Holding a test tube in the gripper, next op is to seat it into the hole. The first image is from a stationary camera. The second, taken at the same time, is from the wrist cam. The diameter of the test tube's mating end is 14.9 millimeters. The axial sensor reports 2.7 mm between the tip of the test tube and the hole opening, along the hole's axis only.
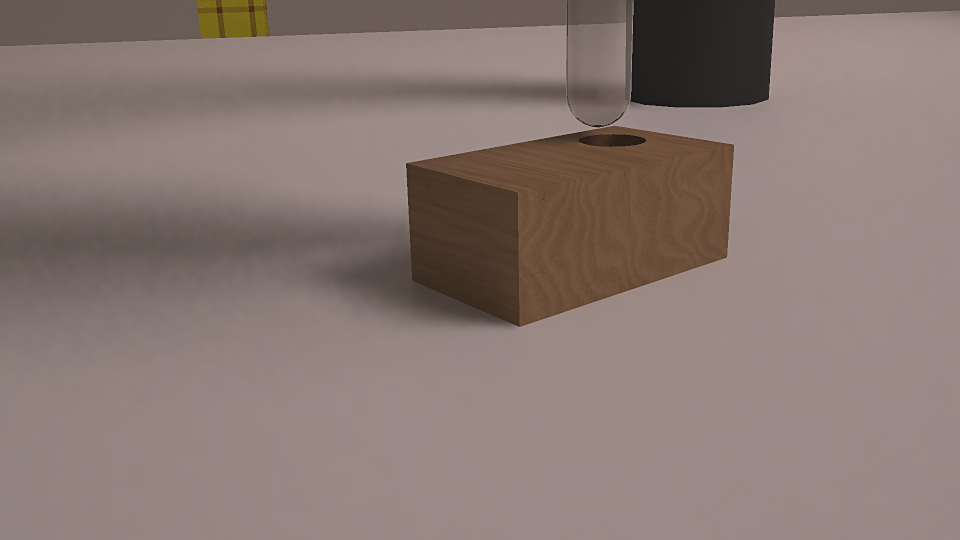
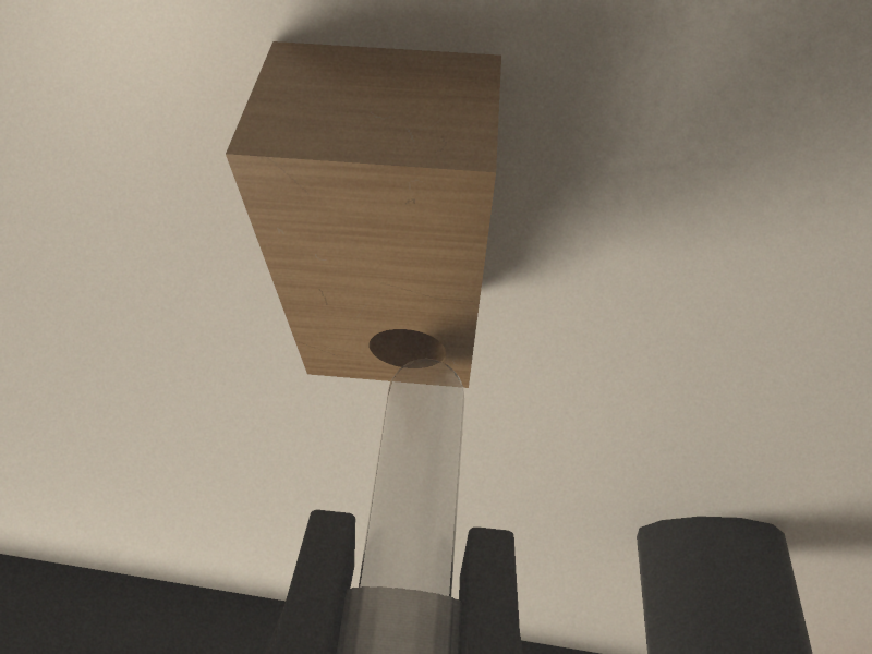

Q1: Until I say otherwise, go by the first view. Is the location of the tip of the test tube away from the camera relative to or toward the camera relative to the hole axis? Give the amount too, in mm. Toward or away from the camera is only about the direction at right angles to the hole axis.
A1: away, 3.4 mm

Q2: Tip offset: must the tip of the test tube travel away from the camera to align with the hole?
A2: no

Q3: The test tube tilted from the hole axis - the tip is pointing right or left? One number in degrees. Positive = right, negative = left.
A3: 0
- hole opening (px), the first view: (612, 140)
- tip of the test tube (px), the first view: (598, 126)
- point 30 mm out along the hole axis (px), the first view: (614, 5)
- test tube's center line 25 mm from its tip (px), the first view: (599, 15)
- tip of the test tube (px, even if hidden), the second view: (429, 363)
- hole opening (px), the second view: (407, 349)
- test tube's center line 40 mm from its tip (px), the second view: (406, 581)
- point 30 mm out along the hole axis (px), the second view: (387, 499)
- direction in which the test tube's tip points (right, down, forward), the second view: [0.09, -0.83, 0.55]
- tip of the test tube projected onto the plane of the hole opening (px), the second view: (430, 352)
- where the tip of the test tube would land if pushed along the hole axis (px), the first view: (597, 137)
